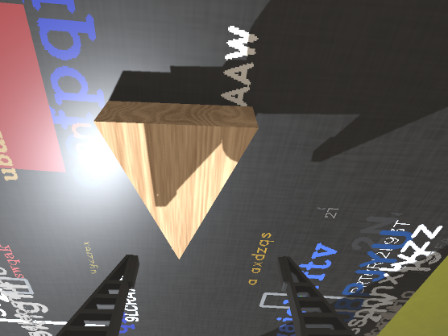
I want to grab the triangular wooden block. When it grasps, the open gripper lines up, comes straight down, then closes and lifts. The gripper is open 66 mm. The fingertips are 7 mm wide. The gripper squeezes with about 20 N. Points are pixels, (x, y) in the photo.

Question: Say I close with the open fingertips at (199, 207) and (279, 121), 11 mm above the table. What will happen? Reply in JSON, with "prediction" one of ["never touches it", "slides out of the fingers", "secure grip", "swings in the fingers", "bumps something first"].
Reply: {"prediction": "bumps something first"}
